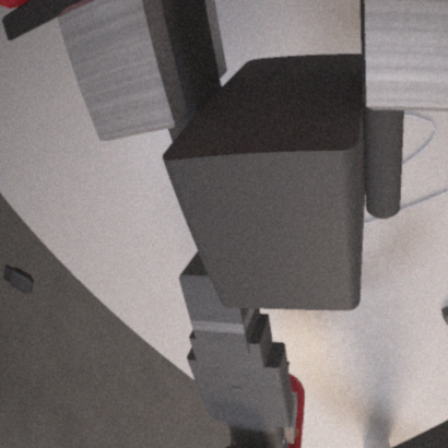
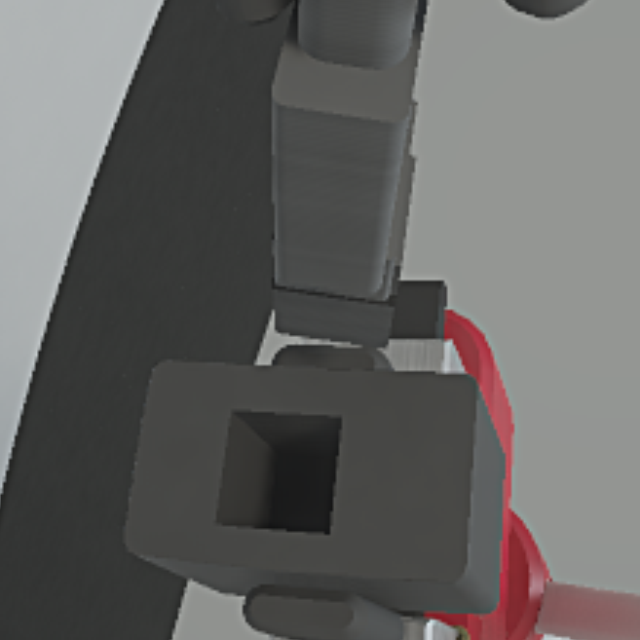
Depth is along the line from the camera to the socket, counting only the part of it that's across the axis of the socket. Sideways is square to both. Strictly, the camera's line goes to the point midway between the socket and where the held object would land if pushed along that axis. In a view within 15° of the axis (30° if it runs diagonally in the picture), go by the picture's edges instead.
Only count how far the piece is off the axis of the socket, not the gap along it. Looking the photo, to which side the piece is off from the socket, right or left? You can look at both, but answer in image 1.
Left
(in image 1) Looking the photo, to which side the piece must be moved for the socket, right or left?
Right
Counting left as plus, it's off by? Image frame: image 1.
24.8 mm
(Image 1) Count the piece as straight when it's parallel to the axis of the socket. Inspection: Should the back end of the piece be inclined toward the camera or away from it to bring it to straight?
The back end should be inclined 14° away from the camera.
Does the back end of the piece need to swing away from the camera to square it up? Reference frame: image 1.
Yes
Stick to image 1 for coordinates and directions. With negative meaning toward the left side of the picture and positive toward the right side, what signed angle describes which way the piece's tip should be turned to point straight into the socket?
-8°
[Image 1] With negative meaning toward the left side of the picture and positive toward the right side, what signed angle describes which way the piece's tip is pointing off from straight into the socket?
+8°
